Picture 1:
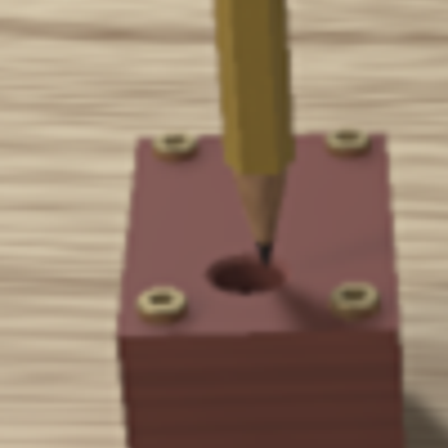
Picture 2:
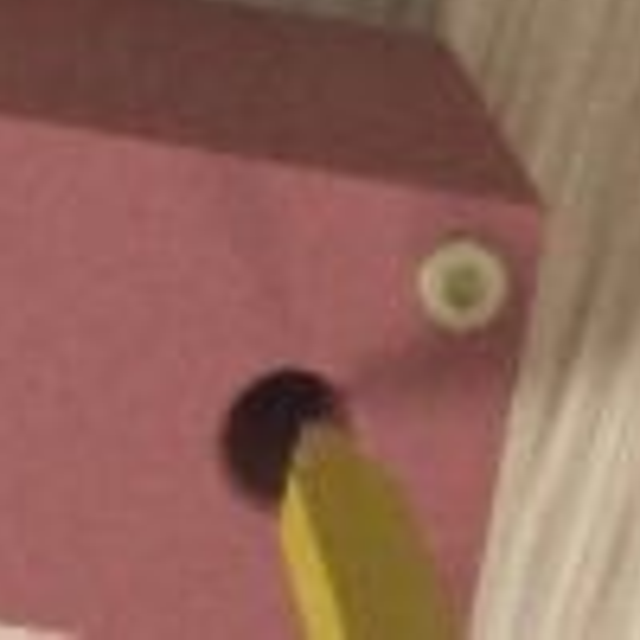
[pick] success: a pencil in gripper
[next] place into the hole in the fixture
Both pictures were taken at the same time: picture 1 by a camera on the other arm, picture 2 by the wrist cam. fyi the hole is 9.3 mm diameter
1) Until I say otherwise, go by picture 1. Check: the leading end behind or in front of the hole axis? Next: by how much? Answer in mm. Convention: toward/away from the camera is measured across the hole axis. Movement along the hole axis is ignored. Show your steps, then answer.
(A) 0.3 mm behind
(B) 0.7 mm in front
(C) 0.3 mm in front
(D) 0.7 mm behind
Picture 1: leading end at [266, 264], hole at [248, 273]
Picture 2: leading end at [311, 418], hole at [291, 439]
Let g be the gap along the axis, d the offset away from picture 1's camera, and s the offset to the right in picture 1
s ≈ 2.3 mm
In picture 1 it looks 1.1 mm out along the axis: 0.89 g + 0.46 d = 1.1
In picture 2 it looks 1.7 mm across the axis (right is positive): -0.89 d + 0.45 s = 1.7
Solving: g = 1.6 mm, d = -0.7 mm
Answer: B
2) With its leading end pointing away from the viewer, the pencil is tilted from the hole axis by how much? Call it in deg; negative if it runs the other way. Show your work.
If it were straight, the pencil would be seen about 63° from end-on
It's seen about 63° from end-on
Its tail end leans 63 - 63 = 0°
Answer: 0
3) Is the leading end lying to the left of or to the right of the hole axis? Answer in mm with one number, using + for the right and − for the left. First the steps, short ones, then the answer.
Leading end at [266, 264], hole at [248, 273]
Gap along the axis ≈ 1.7 mm
Pushed straight in, it lands at [266, 276]
Its miss has a component of 18.2 px to the right
Scale that way ≈ 8.0 px/mm
Offset = 18.2 / 8.0 = 2.3 mm
Answer: 2.3
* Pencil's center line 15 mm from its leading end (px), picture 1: [259, 153]
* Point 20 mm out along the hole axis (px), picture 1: [238, 126]
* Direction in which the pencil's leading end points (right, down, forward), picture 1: [-0.02, 0.80, 0.60]
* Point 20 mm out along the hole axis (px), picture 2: [334, 572]
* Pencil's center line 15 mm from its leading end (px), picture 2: [343, 515]
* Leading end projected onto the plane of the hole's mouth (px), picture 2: [307, 408]
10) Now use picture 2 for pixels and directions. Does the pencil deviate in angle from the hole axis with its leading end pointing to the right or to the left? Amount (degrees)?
0 degrees
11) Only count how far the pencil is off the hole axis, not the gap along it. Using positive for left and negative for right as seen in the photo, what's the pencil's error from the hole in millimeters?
-1.7 mm
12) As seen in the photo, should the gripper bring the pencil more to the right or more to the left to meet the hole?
It should bring it more to the left.
